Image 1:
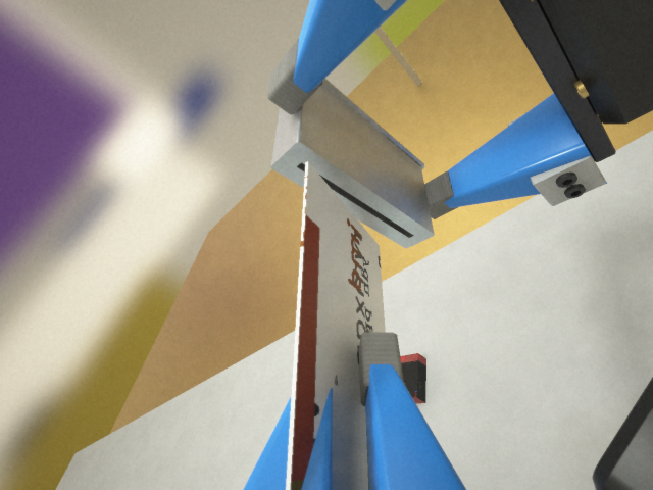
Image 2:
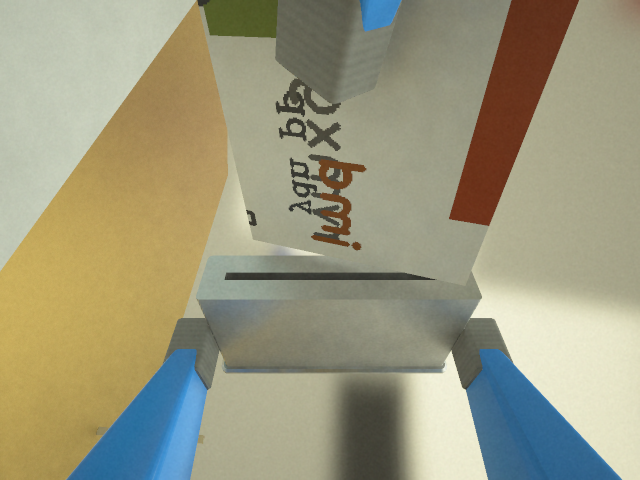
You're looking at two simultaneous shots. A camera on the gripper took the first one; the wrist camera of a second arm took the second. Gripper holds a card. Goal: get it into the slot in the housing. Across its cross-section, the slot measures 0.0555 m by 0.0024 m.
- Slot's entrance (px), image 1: (362, 205)
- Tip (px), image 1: (348, 211)
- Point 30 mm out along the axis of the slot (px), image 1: (367, 285)
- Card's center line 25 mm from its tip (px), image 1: (350, 278)
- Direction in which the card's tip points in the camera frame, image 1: [0.02, -0.87, 0.49]
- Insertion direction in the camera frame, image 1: [0.01, -0.84, 0.54]
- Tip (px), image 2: (350, 260)
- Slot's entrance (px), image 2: (338, 276)
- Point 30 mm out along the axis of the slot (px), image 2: (344, 172)
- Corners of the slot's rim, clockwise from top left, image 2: (226, 272), (449, 272), (451, 280), (224, 280)
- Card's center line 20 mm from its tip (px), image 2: (352, 193)
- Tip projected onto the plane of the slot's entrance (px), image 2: (349, 265)
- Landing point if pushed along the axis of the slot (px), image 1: (348, 206)
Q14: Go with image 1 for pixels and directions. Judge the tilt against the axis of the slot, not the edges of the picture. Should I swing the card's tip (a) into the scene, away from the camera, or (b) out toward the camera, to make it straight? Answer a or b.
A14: a
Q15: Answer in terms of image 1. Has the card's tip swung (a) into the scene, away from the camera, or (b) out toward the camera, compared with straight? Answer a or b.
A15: b
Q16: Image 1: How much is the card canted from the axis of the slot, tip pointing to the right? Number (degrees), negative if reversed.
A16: 1
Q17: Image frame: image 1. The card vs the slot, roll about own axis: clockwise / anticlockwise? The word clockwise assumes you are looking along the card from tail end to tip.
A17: Clockwise
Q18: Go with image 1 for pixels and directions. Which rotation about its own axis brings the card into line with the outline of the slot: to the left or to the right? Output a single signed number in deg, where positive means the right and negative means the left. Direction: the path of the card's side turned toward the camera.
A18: -19
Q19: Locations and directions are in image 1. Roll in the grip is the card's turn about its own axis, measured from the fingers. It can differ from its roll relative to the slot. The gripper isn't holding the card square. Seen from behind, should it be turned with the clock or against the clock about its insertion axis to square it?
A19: It should be turned with the clock.
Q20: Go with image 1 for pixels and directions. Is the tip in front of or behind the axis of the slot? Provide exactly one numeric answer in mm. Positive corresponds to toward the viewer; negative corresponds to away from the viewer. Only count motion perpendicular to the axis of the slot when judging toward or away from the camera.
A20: 0
